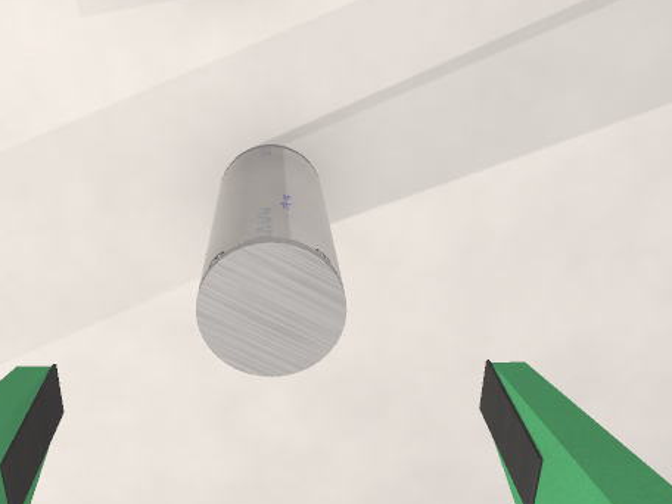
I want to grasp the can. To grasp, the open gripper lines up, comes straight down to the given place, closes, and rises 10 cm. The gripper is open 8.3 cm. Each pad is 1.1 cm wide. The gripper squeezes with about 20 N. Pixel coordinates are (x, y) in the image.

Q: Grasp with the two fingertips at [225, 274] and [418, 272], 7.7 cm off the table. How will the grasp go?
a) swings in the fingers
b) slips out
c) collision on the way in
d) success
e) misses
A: c
